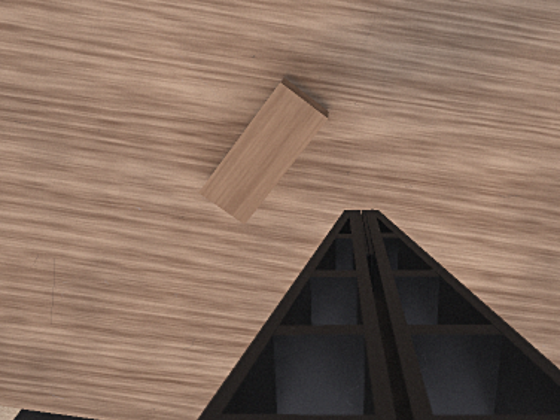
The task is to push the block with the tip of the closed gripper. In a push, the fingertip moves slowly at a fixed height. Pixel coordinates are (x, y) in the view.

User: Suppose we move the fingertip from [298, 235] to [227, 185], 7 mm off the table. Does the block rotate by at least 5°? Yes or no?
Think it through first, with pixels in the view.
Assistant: In the view, it goes mostly left.
The center of mass is at [264, 151].
The push's line passes below the center of mass.
Pushing left, below the center of mass, turns it clockwise.
Answer: Yes
